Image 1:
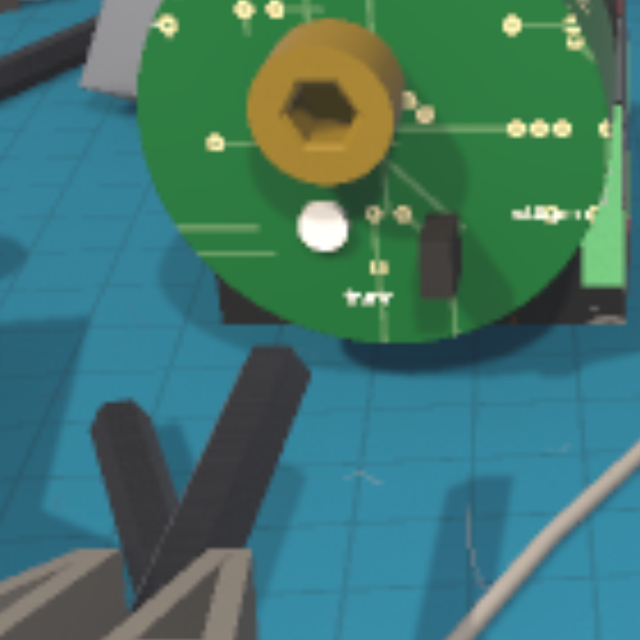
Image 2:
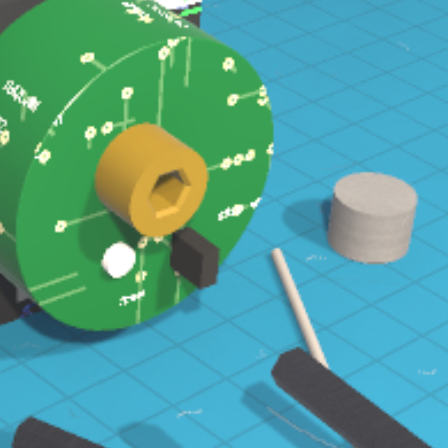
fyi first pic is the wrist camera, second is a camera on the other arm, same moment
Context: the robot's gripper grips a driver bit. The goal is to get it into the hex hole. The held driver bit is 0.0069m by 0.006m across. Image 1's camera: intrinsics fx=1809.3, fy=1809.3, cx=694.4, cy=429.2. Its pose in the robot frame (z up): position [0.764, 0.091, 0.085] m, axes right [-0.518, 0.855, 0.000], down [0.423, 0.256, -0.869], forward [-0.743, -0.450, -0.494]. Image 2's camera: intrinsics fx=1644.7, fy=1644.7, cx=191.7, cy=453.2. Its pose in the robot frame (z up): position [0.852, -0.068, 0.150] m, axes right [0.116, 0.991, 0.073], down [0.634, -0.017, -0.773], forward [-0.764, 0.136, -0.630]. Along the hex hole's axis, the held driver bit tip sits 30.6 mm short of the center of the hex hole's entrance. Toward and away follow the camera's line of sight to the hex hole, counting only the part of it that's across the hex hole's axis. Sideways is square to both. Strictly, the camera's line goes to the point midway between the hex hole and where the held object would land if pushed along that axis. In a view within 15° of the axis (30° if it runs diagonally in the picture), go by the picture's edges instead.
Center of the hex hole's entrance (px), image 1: (320, 116)
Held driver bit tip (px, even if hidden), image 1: (276, 372)
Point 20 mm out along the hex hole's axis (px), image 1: (282, 189)
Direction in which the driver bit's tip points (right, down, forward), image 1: [0.00, -0.50, 0.87]
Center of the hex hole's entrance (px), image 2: (169, 193)
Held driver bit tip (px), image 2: (286, 364)
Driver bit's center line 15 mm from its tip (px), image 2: (353, 416)
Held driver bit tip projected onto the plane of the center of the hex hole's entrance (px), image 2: (163, 269)
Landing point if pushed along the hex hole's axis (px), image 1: (333, 240)
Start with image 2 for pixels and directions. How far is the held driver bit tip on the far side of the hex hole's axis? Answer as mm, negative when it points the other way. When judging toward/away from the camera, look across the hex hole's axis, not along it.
+9.7
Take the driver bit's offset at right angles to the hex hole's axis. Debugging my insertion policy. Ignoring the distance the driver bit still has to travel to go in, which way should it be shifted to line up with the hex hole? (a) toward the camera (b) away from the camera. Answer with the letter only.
a
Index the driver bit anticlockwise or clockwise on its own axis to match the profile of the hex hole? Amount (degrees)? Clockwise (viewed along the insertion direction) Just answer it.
0°
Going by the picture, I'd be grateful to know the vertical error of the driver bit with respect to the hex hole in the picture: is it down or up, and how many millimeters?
Down, 10.1 mm
